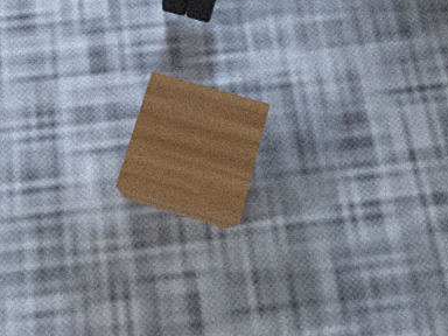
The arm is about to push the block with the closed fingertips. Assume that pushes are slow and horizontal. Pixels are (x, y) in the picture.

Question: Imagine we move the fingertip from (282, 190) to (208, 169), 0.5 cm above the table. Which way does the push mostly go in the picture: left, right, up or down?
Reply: left

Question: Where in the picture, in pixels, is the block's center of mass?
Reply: (191, 155)

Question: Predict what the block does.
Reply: It slides along with almost no turn.
